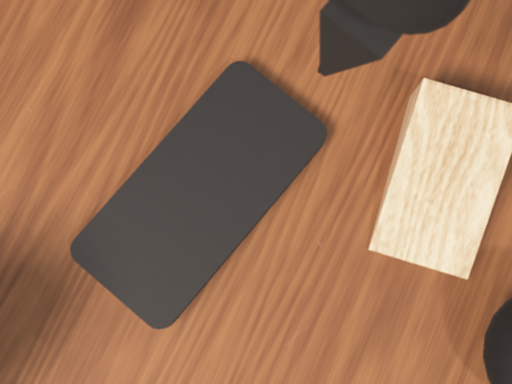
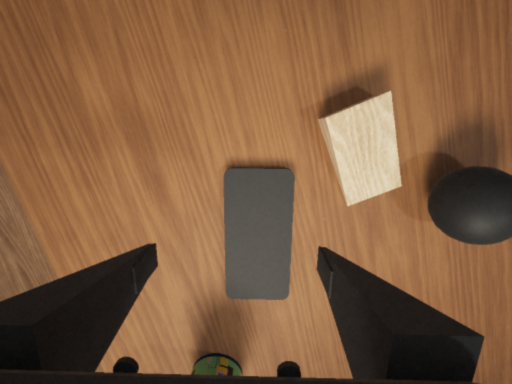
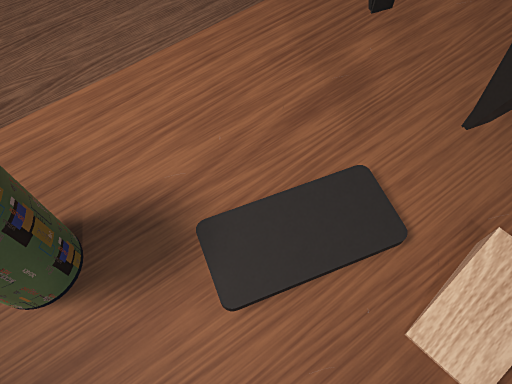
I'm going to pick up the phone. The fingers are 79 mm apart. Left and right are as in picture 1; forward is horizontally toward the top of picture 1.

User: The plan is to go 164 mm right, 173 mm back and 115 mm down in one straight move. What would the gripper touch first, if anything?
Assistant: The ball
